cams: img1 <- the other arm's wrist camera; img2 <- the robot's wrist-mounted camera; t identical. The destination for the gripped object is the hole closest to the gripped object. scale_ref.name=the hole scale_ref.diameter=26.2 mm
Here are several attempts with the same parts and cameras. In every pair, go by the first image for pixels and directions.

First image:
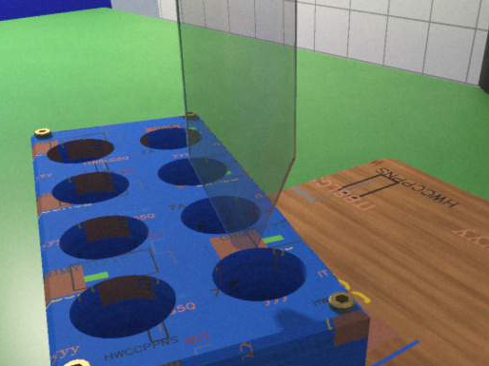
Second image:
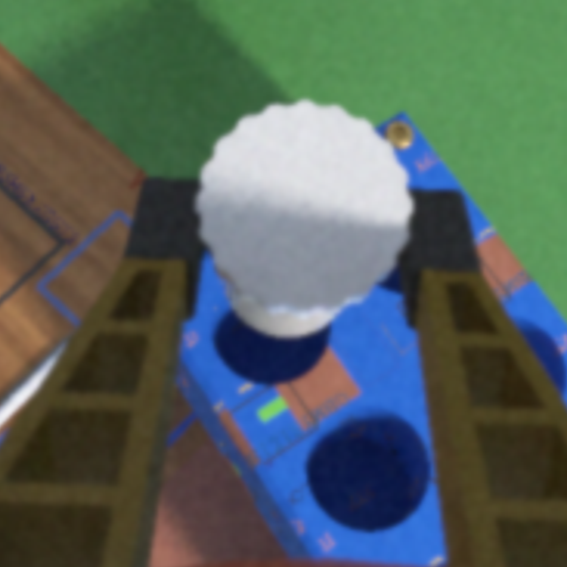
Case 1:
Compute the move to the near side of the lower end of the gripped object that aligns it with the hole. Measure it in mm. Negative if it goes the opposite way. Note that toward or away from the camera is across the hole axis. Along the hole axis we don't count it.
-3.8
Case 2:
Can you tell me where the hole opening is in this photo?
(259, 272)

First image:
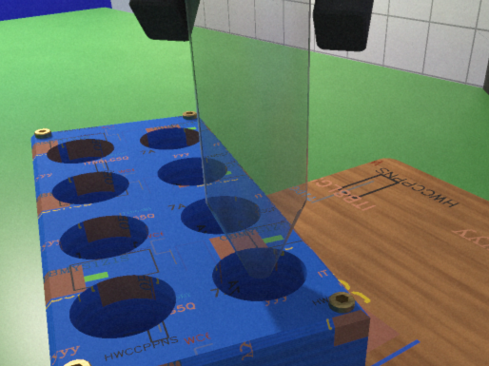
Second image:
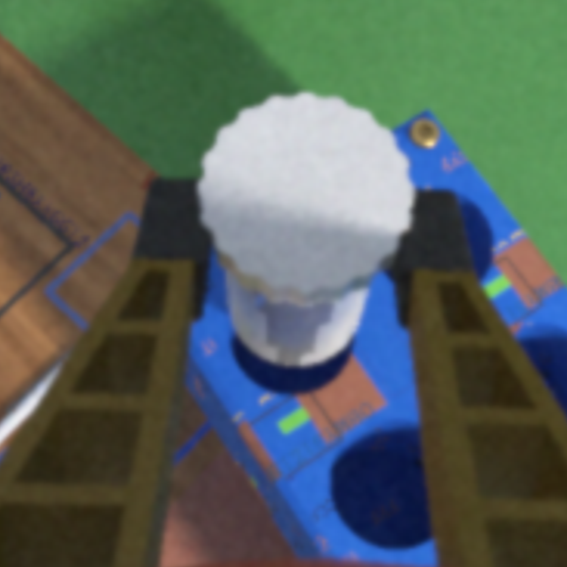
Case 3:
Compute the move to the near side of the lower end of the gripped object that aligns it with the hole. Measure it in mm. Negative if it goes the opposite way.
0.0
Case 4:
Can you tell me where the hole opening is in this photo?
(259, 272)

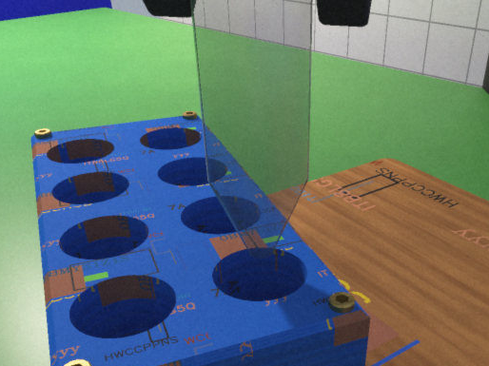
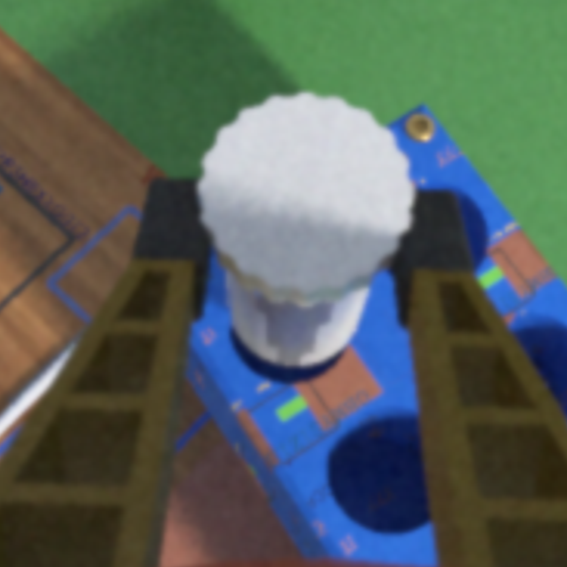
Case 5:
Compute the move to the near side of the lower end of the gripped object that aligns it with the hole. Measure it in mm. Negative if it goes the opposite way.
+3.4
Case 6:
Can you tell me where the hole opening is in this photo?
(259, 272)
